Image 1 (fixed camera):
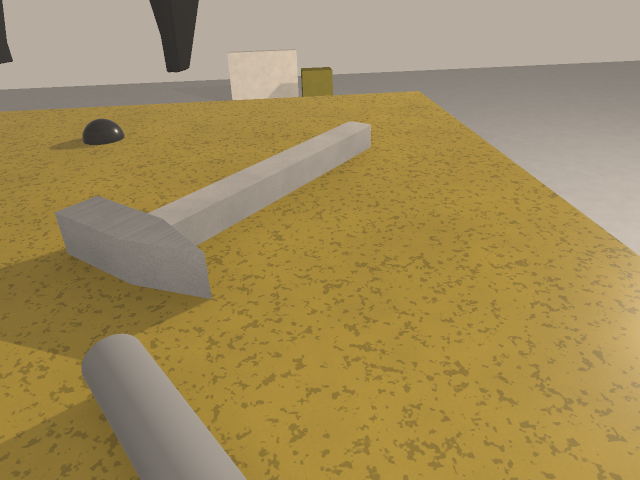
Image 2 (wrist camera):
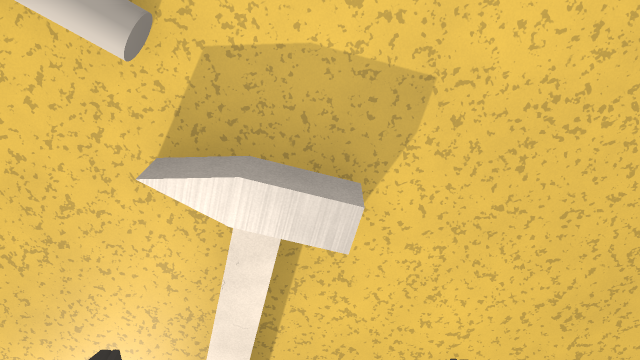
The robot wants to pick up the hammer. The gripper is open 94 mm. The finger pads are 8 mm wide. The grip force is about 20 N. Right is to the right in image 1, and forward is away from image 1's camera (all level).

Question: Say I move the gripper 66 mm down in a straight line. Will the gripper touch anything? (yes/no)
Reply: no
